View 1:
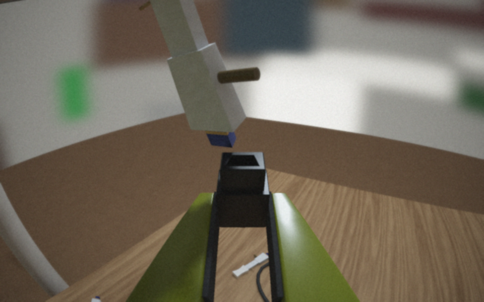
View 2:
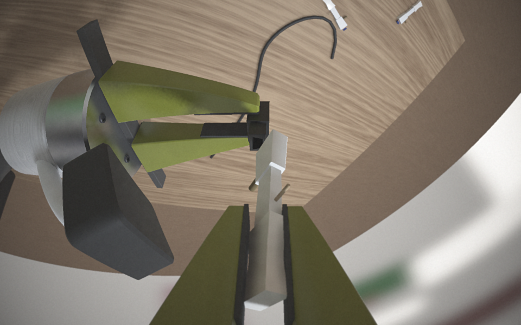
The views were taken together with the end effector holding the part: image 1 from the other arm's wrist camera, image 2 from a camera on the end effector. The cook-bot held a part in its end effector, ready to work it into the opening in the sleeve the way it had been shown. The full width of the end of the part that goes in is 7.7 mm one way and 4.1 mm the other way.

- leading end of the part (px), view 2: (271, 138)
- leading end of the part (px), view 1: (225, 142)
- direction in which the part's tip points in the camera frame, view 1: [0.27, 0.77, 0.57]
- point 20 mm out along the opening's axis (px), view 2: (255, 177)
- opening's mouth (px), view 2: (257, 143)
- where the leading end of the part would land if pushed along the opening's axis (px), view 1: (225, 145)
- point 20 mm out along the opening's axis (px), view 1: (242, 88)
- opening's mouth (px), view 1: (242, 160)
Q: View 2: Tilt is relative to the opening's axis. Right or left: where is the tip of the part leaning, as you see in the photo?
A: right
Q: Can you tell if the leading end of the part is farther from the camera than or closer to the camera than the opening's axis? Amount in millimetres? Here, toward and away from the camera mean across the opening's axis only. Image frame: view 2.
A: closer, 5.3 mm
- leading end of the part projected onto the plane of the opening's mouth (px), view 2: (271, 136)
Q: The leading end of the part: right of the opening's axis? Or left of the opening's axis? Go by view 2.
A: right
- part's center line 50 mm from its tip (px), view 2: (267, 224)
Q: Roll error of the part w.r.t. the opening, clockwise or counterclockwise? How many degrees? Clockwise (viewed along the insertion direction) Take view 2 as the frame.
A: clockwise, 29°
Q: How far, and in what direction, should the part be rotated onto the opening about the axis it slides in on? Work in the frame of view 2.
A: 29 degrees counterclockwise
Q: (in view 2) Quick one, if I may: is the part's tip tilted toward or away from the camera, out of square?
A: Away
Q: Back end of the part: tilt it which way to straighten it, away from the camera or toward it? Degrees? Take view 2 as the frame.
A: Away from the camera, 16°
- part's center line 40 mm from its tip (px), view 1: (172, 5)
